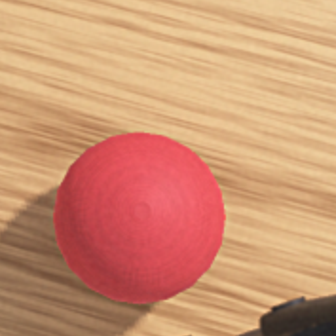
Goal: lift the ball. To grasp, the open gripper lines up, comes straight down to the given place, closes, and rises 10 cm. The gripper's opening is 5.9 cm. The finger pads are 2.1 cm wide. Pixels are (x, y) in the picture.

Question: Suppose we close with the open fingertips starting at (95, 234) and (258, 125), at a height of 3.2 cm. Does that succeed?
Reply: No.
